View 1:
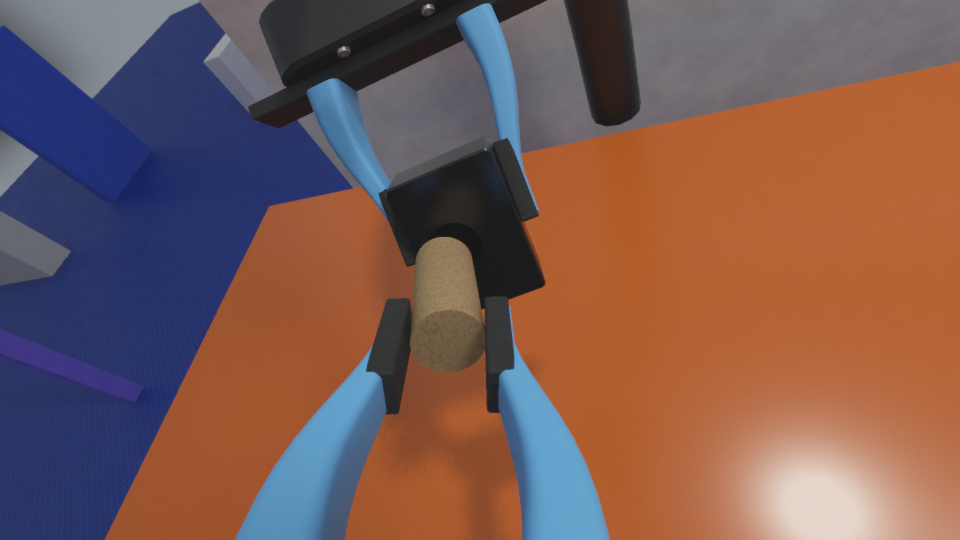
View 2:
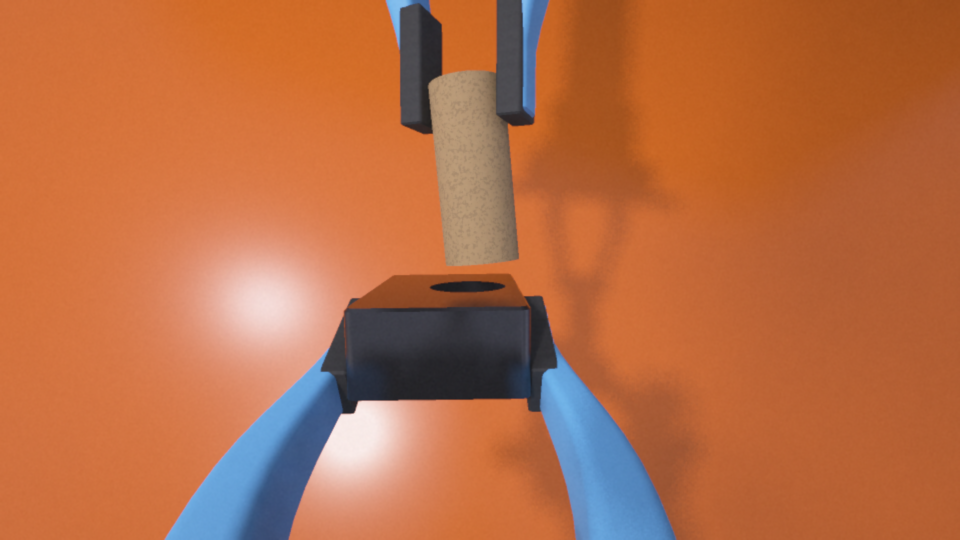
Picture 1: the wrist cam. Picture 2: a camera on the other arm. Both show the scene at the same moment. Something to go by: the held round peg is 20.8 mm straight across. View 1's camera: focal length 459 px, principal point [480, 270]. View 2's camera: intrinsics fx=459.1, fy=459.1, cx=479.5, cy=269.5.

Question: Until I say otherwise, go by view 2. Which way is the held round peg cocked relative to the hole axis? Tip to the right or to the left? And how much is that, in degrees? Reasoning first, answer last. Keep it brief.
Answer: Tip at [482, 261]
30 mm back along its center line: [472, 153]
If it were straight, that would be at [481, 152]
The difference has a component of 8.5 px to the left
At about 3.63 px/mm, that's 8.5 / 3.63 = 2.3 mm
Its back end leans asin(2.3 / 30) = 4° that way, so its tip points to the right
Answer: right, 4°
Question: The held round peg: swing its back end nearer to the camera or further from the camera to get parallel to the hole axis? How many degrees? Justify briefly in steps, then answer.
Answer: If it were straight, the held round peg would be seen about 84° from end-on
It's seen about 86° from end-on
Its back end leans 86 - 84 = 2° further from the camera, so its tip points nearer to the camera
Answer: nearer, 2°
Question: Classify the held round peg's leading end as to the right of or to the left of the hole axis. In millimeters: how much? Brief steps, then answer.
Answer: Tip at [482, 261], hole at [467, 286]
Gap along the axis ≈ 6.9 mm
Pushed straight in, it lands at [482, 285]
Its miss has a component of 15.2 px to the right
Scale that way ≈ 3.53 px/mm
Offset = 15.2 / 3.53 = 4.3 mm
Answer: right, 4.3 mm
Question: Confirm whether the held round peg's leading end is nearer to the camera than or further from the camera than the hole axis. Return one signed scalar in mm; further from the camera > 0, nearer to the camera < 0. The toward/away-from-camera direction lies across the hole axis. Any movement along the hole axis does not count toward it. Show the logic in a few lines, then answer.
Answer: View 2: tip at [482, 261], hole at [467, 286]
View 1: tip at [444, 262], hole at [455, 249]
Let g be the gap along the axis, d the offset away from view 2's camera, and s the offset to the right in view 2
s ≈ 4.3 mm
In view 2 it looks 6.9 mm out along the axis: 0.99 g + 0.15 d = 6.9
In view 1 it looks 5.2 mm out along the axis: 0.42 g + 0.79 d + 0.45 s = 5.2
Solving: g = 6.9 mm, d = 0.5 mm
Answer: 0.5
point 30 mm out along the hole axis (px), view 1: [451, 289]
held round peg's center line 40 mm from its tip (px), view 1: [447, 324]
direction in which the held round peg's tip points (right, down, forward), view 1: [-0.09, -0.46, 0.88]
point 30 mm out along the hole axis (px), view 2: [465, 178]
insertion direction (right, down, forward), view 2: [0.01, 0.99, 0.12]
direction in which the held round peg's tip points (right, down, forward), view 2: [0.09, 0.99, 0.08]
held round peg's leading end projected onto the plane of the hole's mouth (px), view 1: [445, 254]
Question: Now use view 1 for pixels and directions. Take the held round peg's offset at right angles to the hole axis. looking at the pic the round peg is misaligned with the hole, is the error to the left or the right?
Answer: to the left
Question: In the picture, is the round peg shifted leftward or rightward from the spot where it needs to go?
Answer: It's shifted leftward.
